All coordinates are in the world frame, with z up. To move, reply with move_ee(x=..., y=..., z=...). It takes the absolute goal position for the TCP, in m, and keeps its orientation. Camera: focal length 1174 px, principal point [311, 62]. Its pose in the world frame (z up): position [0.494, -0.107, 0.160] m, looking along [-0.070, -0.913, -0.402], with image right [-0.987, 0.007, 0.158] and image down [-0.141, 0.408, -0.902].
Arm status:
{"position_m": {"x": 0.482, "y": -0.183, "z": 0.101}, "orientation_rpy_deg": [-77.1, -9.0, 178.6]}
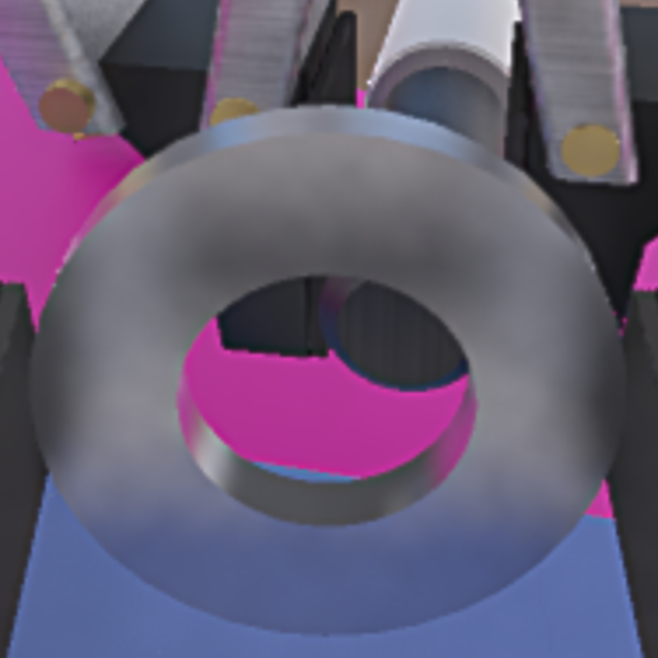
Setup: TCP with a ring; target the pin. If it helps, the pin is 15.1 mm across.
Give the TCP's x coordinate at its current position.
0.482 m
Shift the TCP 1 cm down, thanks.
move_ee(x=0.482, y=-0.183, z=0.091)
